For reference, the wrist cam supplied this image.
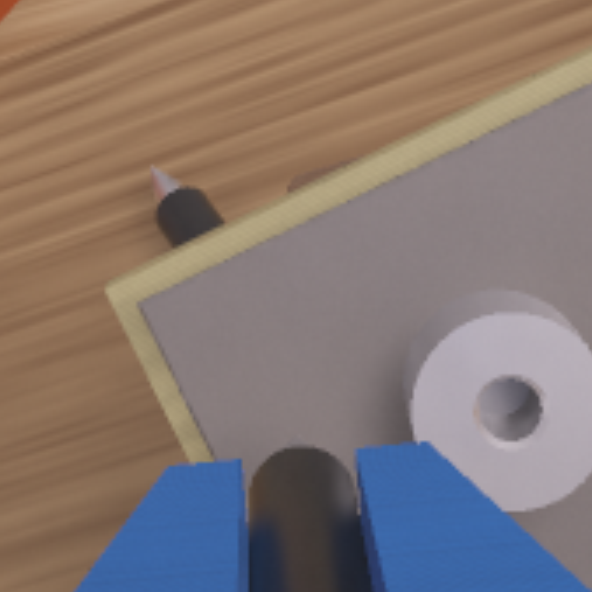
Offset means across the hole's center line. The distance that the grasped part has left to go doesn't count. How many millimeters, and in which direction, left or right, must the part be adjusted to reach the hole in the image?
23.0 mm, right
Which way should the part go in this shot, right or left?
It should go right.
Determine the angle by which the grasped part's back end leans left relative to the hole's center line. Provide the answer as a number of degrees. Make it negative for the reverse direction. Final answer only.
-0.3
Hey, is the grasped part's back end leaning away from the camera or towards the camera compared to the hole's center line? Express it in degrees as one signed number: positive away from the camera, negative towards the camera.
2.3
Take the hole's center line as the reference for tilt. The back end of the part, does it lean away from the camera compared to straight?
Yes
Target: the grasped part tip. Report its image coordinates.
x=296, y=440
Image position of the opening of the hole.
x=511, y=412
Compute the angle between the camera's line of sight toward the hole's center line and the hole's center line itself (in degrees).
19.2
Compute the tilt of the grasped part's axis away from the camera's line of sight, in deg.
20.6
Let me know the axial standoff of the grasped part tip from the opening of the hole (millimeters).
0.2
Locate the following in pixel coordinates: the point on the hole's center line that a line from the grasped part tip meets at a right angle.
x=511, y=412
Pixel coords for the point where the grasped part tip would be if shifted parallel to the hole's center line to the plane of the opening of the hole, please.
x=296, y=439
